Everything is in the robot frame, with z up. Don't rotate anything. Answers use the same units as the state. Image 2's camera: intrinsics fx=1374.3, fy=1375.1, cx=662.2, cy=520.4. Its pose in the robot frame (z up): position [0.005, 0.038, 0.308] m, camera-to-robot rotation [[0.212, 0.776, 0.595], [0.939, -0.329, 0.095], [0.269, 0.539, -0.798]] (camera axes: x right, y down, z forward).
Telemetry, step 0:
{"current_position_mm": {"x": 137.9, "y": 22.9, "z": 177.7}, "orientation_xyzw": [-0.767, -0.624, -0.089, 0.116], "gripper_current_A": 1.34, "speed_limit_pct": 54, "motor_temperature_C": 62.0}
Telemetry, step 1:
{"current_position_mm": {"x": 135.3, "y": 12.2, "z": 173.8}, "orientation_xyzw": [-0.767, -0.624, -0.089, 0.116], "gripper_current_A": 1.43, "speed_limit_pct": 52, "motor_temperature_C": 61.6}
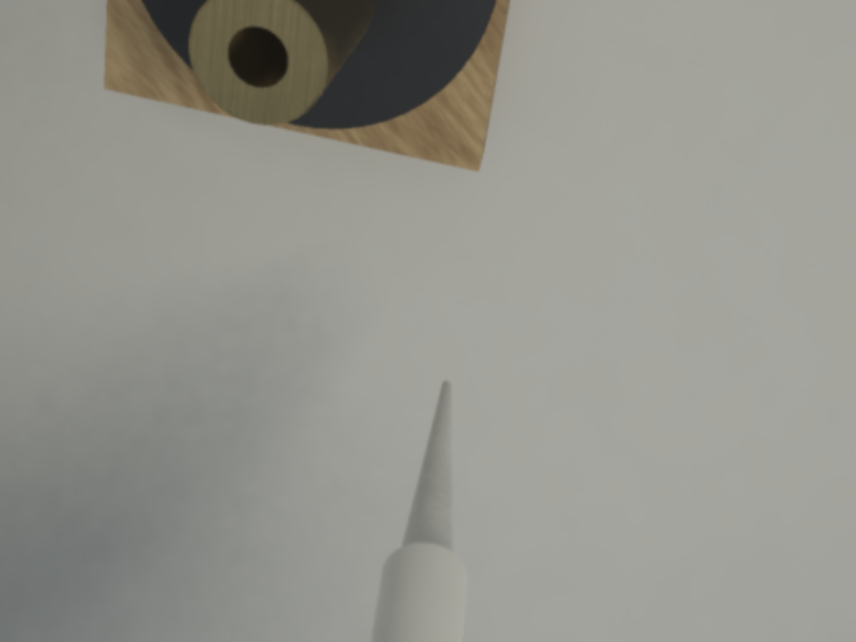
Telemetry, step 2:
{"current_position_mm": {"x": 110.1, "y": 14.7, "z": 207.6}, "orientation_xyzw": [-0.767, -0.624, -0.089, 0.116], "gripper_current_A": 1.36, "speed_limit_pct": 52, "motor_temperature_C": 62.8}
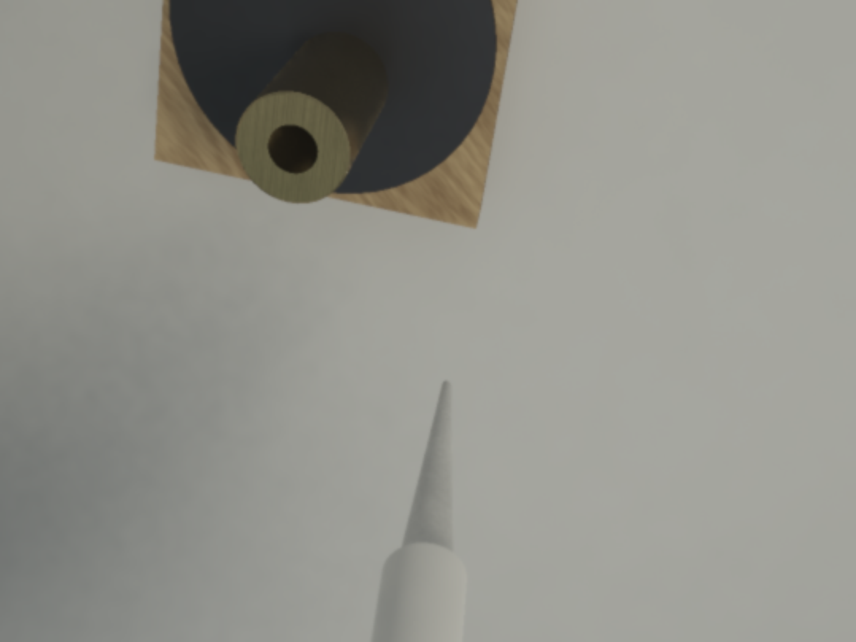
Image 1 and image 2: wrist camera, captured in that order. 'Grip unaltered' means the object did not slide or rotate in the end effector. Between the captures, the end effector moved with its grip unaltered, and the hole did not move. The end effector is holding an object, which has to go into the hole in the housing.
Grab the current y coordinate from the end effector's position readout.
14.7 mm
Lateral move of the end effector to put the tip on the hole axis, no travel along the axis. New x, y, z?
{"x": 79.2, "y": -7.2, "z": 199.4}
